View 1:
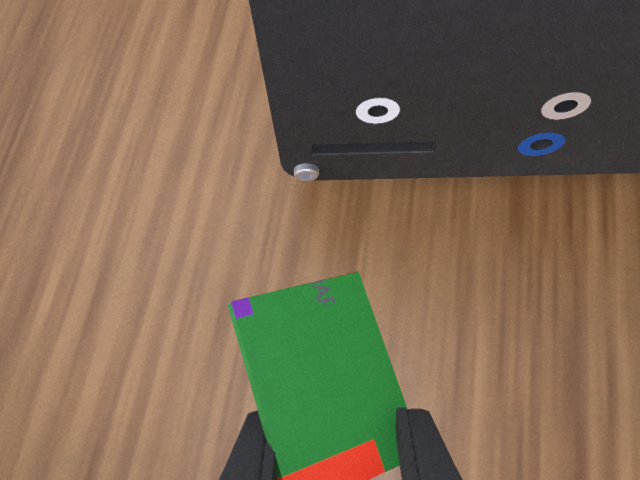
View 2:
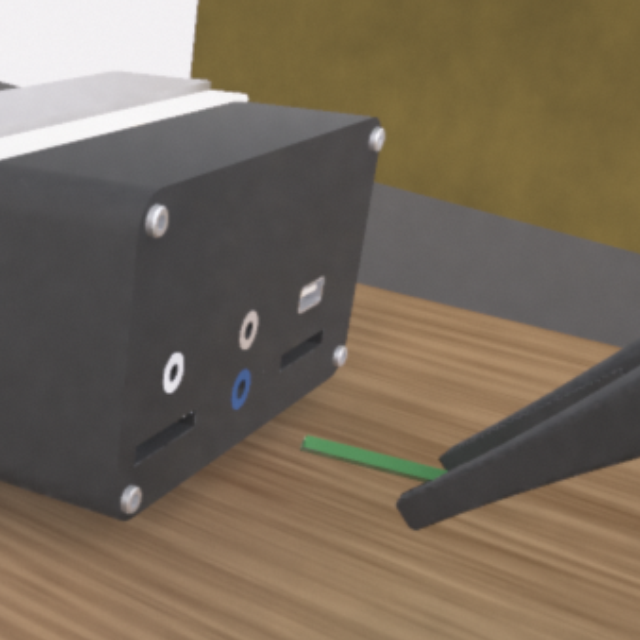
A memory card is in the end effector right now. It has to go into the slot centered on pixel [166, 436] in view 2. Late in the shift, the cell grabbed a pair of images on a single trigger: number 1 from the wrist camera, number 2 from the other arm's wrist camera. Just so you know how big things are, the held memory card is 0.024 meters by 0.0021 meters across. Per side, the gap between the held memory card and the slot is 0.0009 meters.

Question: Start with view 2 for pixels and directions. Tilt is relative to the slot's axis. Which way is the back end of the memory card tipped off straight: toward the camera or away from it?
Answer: The back end is tipped away from the camera.

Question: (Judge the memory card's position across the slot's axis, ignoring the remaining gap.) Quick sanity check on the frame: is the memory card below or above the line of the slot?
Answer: Above

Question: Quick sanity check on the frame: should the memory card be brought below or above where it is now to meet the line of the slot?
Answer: Below

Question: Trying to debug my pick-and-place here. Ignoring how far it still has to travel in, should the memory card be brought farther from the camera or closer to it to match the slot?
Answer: Farther

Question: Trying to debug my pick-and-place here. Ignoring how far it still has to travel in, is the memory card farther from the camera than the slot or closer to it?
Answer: Closer

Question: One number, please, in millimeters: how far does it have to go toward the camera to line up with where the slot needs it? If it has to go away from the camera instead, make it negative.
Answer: -19 mm
